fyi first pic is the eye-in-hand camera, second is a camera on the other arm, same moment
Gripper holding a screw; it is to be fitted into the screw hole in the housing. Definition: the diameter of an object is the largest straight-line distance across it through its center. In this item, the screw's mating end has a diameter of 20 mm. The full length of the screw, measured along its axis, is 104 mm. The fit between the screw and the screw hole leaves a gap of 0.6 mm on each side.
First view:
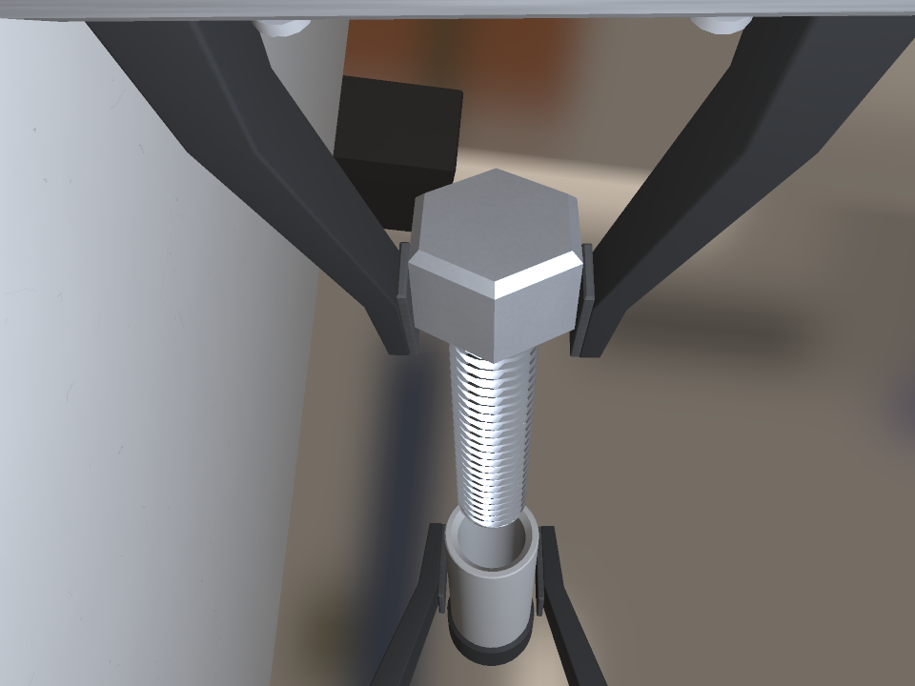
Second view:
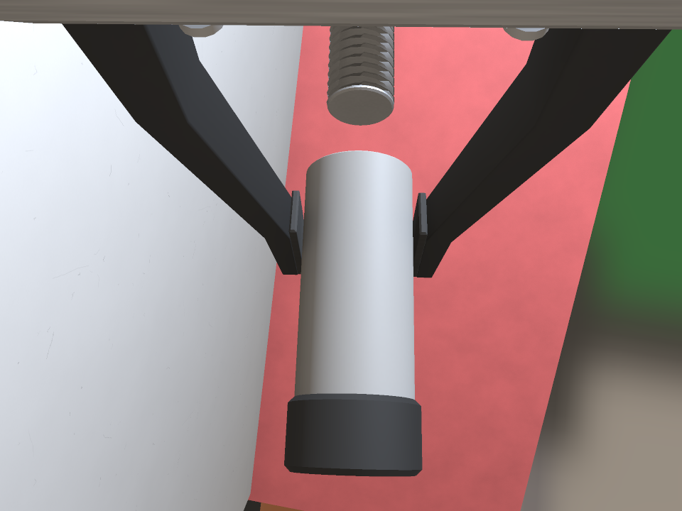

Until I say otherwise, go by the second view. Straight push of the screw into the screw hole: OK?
Yes. It's lined up and straight, so push it straight in.
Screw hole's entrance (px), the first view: x=491, y=532
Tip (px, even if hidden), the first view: x=492, y=498
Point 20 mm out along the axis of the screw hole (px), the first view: x=492, y=501
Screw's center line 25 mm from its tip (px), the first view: x=492, y=451
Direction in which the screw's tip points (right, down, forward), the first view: [0.03, 0.64, 0.76]
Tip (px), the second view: x=360, y=108
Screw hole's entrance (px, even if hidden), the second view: x=359, y=175
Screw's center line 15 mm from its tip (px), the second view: x=361, y=65
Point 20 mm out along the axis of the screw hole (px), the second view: x=360, y=113
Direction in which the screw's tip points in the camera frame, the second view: [-0.03, 0.95, -0.32]
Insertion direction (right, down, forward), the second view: [-0.03, 0.95, -0.32]
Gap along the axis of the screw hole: 0.0216 m
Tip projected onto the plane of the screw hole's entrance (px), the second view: x=359, y=175
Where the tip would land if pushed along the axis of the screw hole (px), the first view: x=491, y=532
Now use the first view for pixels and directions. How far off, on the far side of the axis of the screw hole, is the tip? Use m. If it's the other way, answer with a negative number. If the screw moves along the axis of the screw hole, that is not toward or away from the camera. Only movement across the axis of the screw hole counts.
0.0000
